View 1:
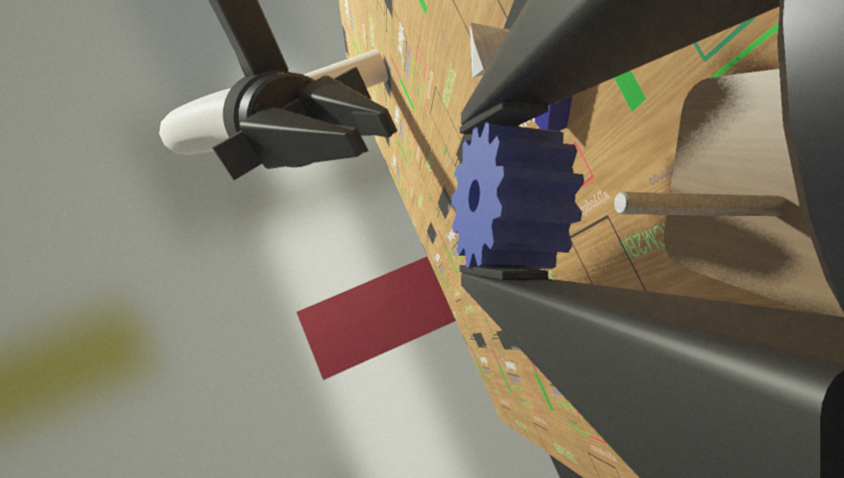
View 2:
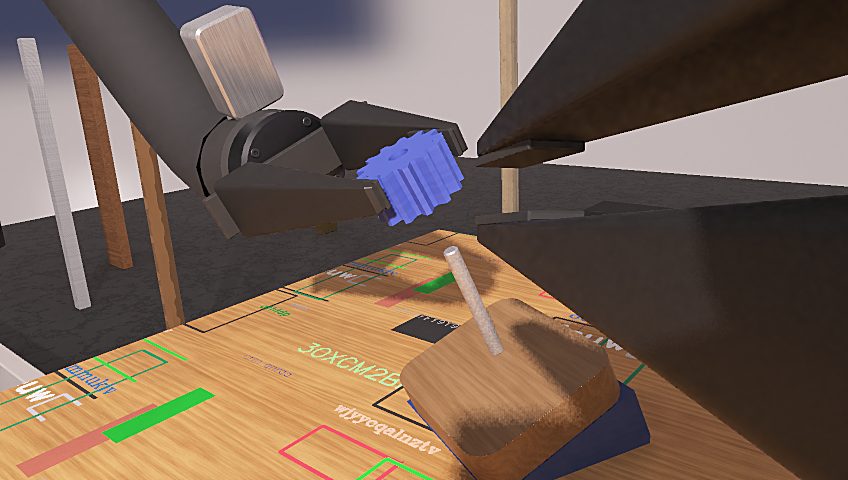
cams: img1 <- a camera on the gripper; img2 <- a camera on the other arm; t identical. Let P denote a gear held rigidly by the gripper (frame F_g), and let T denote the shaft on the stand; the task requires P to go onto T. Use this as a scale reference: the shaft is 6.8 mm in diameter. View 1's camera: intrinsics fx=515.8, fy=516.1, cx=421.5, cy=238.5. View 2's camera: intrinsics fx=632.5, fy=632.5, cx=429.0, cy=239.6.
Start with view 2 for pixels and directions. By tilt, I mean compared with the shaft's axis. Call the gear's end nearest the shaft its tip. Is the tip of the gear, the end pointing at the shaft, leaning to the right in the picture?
Yes
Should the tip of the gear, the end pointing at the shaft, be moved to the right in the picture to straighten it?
No
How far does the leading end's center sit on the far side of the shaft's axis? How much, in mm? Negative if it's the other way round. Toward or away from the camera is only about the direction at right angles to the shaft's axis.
3.0
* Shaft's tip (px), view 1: (619, 203)
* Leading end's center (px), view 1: (545, 201)
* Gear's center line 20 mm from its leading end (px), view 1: (478, 196)
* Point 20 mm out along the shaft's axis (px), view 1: (559, 201)
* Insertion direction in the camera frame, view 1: [0.97, 0.00, 0.24]
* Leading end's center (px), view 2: (421, 198)
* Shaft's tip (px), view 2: (449, 249)
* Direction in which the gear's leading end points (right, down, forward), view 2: [0.44, 0.79, 0.42]
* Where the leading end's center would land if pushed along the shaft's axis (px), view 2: (445, 248)
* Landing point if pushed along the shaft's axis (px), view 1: (626, 202)
